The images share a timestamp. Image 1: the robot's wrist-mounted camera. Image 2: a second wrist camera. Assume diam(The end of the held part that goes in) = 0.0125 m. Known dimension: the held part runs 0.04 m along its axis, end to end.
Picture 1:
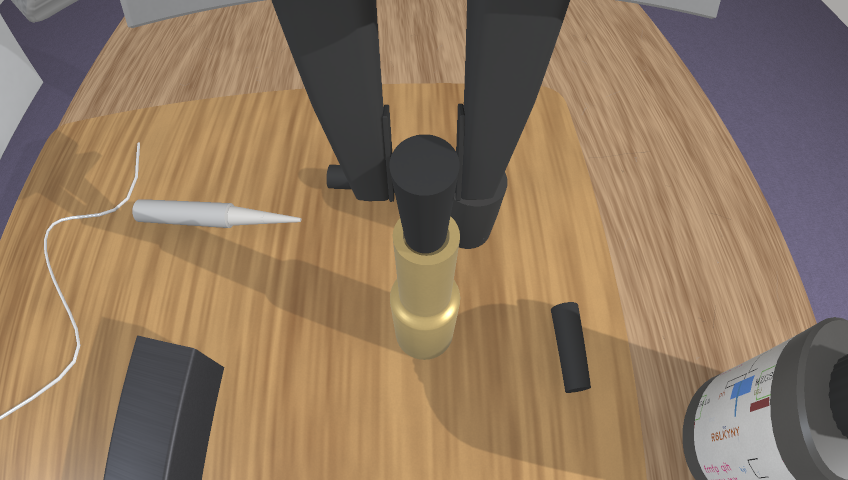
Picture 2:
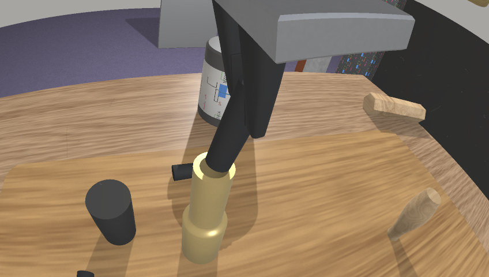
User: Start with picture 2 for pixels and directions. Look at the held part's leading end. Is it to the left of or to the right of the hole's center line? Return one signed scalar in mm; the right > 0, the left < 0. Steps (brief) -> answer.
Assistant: Lower end at (218, 162), hole at (214, 166)
Gap along the axis ≈ 3.1 mm
Pushed straight in, it lands at (217, 166)
Its miss has a component of 2.8 px to the right
Scale that way ≈ 2.27 px/mm
Offset = 2.8 / 2.27 = 1.2 mm
=> 1.2
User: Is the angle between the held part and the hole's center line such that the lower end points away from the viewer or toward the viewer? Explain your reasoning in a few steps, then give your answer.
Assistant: If it were straight, the held part would be seen about 44° from end-on
It's seen about 48° from end-on
Its back end leans 48 - 44 = 4° away from the viewer, so its lower end points toward the viewer
=> toward
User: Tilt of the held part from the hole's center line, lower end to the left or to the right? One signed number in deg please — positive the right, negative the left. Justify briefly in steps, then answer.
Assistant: Lower end at (218, 162)
20 mm back along its center line: (235, 127)
If it were straight, that would be at (225, 126)
The difference has a component of 10.0 px to the right
At about 2.62 px/mm, that's 10.0 / 2.62 = 3.8 mm
Its back end leans asin(3.8 / 20) = 11° that way, so its lower end points to the left
=> -11
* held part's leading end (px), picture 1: (425, 233)
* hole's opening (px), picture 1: (426, 235)
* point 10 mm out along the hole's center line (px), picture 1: (426, 215)
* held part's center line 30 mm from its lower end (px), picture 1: (424, 185)
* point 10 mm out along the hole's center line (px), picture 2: (217, 150)
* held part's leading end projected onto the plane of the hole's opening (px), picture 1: (425, 238)
